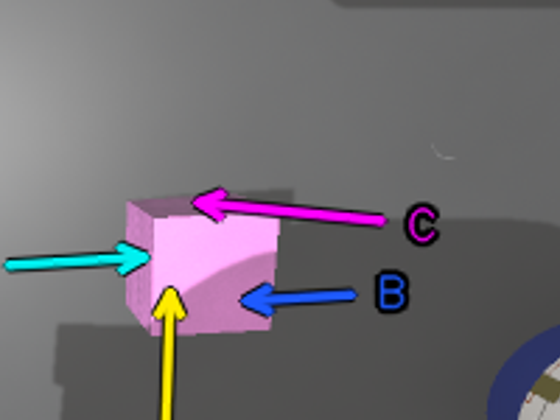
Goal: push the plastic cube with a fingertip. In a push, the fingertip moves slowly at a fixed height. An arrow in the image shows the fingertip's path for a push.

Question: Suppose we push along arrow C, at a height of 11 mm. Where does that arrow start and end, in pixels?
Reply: From (381, 220) to (198, 202)

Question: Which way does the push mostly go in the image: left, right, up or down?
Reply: left

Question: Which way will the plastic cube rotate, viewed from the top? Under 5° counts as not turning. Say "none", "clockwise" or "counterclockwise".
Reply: counterclockwise
